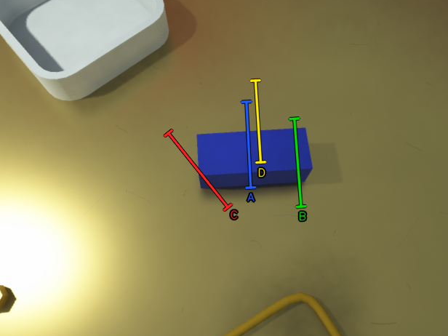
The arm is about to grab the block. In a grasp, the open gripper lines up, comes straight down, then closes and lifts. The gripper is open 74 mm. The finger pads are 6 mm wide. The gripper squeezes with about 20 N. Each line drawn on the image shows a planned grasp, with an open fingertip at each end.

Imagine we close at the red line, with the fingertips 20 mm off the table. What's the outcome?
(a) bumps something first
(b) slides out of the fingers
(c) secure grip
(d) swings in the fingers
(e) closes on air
b
